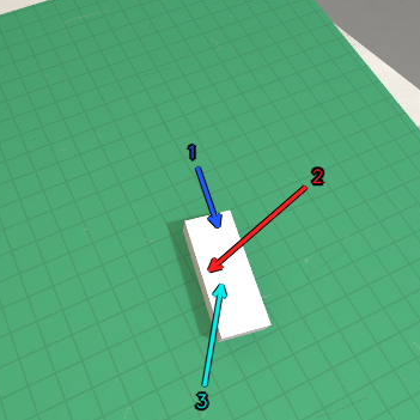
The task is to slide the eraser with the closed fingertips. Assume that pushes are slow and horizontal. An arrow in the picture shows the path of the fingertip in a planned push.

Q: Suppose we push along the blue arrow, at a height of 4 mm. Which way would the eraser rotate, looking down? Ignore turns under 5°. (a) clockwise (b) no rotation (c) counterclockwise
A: b
